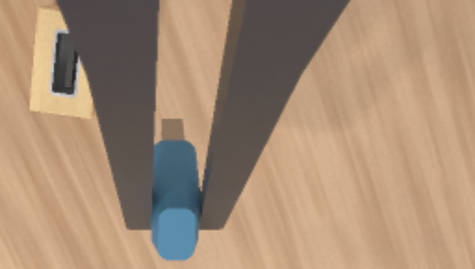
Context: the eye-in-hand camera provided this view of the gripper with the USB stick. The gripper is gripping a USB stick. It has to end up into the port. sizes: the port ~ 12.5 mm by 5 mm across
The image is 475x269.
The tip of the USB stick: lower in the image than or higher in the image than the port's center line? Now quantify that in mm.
15.4 mm lower
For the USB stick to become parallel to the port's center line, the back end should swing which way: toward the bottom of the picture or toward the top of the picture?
Up
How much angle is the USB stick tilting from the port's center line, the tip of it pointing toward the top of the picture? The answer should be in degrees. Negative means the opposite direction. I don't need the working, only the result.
18
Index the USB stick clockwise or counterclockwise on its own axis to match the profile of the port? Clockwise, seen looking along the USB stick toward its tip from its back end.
Clockwise
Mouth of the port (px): (65, 63)
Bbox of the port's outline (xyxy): [51, 31, 80, 95]
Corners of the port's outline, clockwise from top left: (57, 31), (80, 35), (74, 95), (51, 92)
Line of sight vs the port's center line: 6 degrees
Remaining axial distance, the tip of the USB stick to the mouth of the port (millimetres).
Can't tell exactly when looking along the axis: about 1 to 22 mm. A look from the side would help.
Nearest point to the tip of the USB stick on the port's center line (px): (61, 68)
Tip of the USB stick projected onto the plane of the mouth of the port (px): (169, 136)
